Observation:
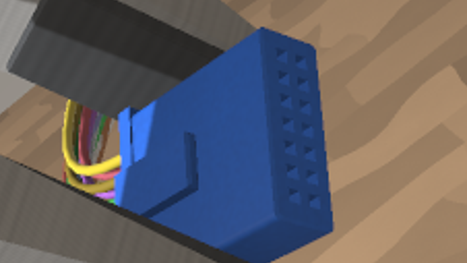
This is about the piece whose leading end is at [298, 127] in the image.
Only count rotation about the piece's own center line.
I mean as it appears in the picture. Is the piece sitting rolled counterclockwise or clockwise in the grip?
Counterclockwise
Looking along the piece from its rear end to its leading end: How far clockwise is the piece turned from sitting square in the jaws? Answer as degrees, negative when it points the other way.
19
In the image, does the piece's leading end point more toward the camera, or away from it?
Toward
